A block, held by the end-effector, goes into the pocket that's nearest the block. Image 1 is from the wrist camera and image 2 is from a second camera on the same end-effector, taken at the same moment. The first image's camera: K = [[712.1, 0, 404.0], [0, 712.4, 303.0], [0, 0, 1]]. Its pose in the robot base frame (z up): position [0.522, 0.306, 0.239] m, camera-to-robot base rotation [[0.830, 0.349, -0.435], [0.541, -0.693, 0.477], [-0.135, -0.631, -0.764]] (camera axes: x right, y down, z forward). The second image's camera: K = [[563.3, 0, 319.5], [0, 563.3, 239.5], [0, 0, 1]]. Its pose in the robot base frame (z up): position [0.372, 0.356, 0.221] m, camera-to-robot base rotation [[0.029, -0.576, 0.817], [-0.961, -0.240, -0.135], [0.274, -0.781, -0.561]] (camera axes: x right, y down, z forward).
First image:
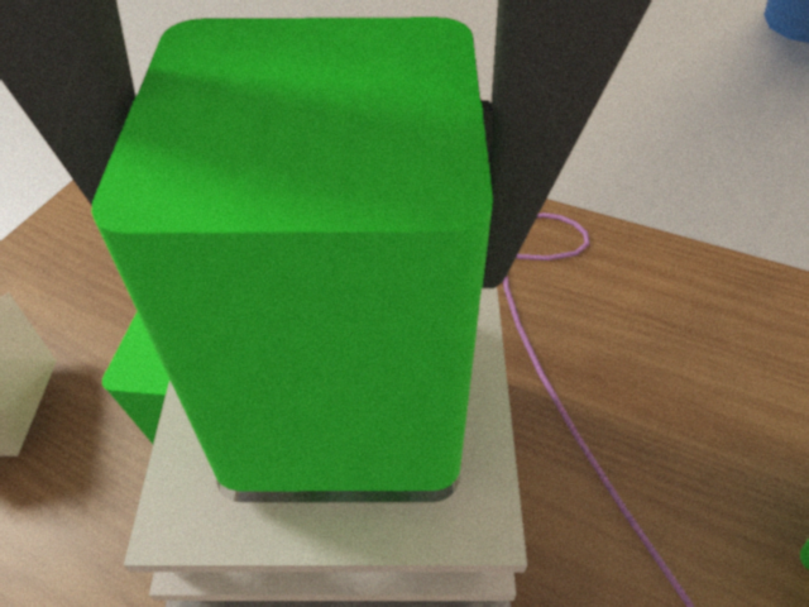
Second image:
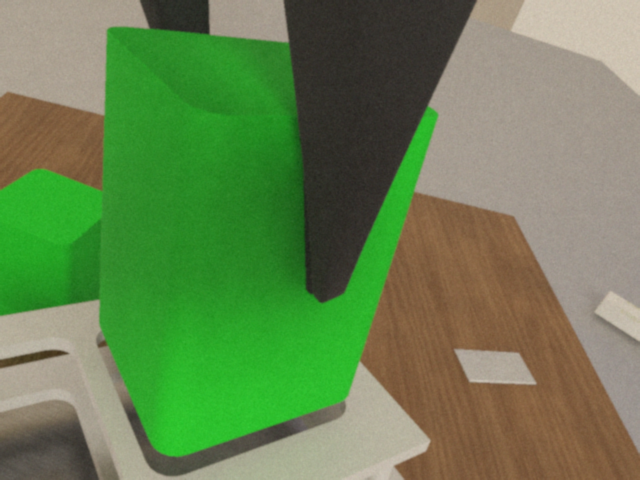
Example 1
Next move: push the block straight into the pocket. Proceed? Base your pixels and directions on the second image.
Yes. It's lined up and straight, so slide it straight in.
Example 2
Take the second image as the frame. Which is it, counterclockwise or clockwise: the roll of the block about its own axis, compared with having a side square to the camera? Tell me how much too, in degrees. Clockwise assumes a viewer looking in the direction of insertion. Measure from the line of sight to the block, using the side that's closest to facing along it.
counterclockwise, 30.8°
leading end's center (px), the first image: (342, 384)
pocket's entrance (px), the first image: (343, 395)
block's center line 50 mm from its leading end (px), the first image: (316, 184)
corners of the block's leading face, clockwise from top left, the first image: (245, 297), (451, 296), (462, 490), (209, 491)
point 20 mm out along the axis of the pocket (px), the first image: (335, 334)
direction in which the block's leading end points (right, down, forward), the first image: [0.01, 0.64, 0.77]
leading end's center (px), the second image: (223, 353)
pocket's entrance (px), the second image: (220, 370)
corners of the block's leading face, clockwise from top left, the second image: (93, 313), (264, 282), (358, 396), (159, 464)
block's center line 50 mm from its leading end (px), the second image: (259, 139)
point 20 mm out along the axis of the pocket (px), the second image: (231, 297)
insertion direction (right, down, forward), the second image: [-0.20, 0.86, 0.47]
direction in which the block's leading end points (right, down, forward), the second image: [-0.21, 0.85, 0.48]
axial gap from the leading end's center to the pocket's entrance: 4.5 mm
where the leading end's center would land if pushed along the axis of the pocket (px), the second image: (220, 369)
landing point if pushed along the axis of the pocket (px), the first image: (344, 396)
